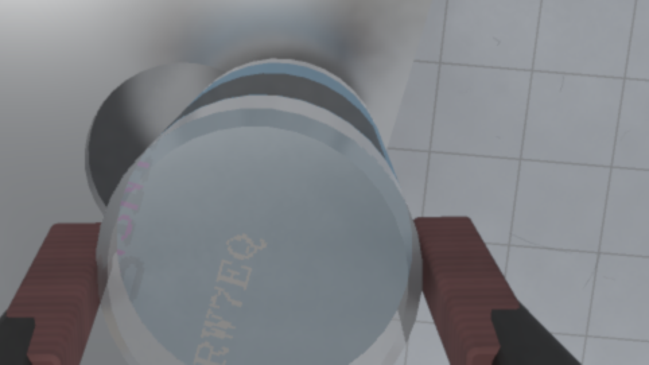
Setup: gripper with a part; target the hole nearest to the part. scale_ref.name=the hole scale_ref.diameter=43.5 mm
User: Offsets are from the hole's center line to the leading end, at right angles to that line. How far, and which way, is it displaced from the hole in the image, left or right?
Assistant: 19.6 mm right

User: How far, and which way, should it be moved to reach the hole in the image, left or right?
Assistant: 19.6 mm left

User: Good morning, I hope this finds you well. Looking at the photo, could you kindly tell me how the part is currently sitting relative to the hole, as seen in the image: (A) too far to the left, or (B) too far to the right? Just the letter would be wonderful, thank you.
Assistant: B

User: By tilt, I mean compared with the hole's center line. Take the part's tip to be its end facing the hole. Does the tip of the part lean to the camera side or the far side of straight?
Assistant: It leans to the far side, by 6°.

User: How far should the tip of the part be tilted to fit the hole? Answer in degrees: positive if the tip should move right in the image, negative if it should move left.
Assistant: -4°

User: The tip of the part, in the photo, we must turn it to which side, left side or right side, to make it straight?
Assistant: left

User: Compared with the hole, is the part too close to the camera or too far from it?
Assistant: Too close

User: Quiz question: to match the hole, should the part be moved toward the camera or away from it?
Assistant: Away from it

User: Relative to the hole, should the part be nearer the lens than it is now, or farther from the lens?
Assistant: Farther
